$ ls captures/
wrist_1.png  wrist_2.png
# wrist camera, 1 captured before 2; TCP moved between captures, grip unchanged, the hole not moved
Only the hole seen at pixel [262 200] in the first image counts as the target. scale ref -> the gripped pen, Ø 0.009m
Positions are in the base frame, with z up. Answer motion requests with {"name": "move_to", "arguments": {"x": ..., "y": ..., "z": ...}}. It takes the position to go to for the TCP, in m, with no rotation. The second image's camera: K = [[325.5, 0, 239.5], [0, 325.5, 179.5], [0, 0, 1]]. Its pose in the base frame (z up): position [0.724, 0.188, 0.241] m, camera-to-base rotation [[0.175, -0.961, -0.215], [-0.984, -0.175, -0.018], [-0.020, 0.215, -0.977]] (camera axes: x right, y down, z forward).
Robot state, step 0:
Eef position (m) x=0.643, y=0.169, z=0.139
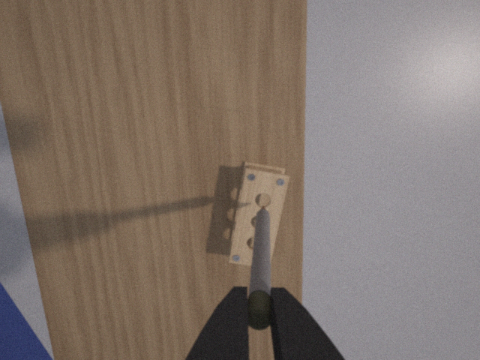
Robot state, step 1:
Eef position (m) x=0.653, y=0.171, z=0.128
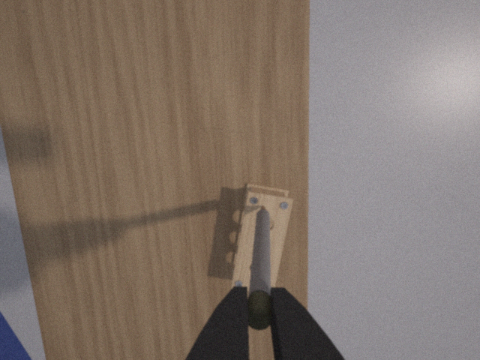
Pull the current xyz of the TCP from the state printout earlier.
x=0.653, y=0.171, z=0.128
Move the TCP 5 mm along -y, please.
{"name": "move_to", "arguments": {"x": 0.653, "y": 0.166, "z": 0.128}}
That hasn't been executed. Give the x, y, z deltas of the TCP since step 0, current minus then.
x=0.010, y=0.002, z=-0.011
